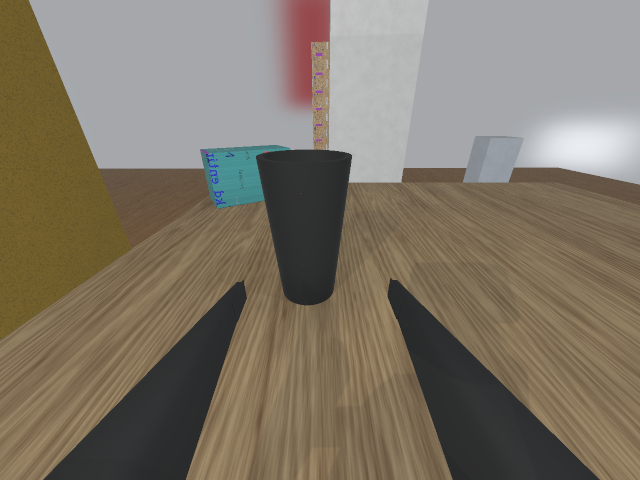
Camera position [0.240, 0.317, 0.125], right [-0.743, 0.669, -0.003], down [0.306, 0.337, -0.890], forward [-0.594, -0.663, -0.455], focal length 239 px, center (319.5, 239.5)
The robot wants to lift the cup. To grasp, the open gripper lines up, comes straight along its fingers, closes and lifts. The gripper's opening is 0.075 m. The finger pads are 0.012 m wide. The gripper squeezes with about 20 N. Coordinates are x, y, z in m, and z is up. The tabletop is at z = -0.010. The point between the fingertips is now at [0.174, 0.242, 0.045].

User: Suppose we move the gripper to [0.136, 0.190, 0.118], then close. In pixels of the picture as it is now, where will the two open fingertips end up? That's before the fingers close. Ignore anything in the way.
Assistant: [247, 131] and [366, 131]

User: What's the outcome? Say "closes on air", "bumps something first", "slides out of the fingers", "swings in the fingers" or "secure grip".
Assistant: closes on air
